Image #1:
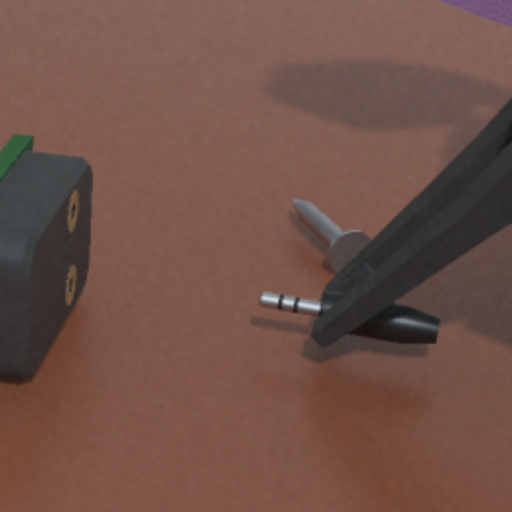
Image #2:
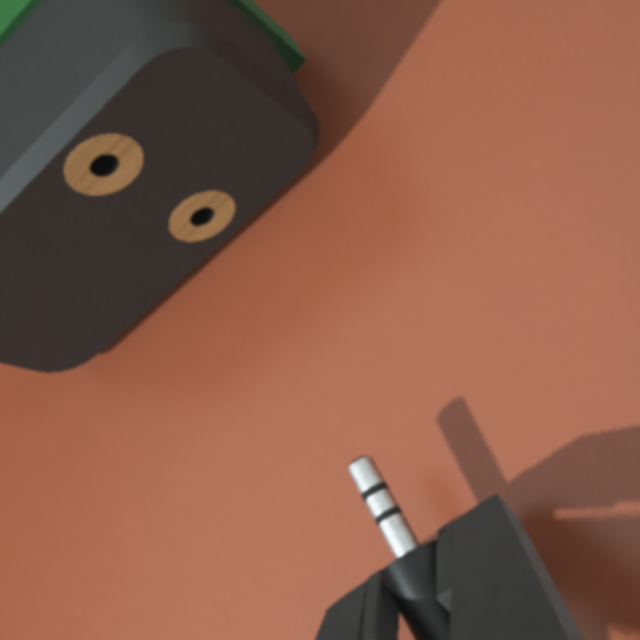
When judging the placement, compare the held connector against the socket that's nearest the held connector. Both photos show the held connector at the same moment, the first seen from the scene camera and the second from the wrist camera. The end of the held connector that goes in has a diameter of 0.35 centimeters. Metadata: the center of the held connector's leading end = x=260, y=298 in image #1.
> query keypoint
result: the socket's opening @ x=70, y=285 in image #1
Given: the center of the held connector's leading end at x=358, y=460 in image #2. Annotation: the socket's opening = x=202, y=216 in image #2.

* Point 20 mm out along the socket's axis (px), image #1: x=155, y=296
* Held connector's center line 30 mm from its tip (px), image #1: x=394, y=322
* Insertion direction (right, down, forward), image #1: [-0.95, -0.12, 0.28]
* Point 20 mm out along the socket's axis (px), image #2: x=263, y=331
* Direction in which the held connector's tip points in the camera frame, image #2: [-0.48, -0.85, 0.21]
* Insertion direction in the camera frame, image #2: [-0.47, -0.85, 0.25]
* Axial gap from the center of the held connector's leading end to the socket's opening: 43.3 mm
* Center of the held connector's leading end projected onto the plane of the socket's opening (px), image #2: x=214, y=197
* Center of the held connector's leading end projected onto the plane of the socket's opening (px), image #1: x=74, y=274
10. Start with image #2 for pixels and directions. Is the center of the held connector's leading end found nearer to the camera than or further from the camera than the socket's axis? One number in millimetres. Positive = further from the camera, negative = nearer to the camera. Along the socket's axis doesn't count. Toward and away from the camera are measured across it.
-2.5
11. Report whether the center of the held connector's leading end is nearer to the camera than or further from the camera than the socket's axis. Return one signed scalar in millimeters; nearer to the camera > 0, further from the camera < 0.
2.5
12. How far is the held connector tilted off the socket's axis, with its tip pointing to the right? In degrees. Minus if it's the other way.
-0.2
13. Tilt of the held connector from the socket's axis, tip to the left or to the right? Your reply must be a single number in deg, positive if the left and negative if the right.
0.2
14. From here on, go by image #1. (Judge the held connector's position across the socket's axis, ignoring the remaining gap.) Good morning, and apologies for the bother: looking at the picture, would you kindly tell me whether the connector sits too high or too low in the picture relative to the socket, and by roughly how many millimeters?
Too high, by 2.7 mm
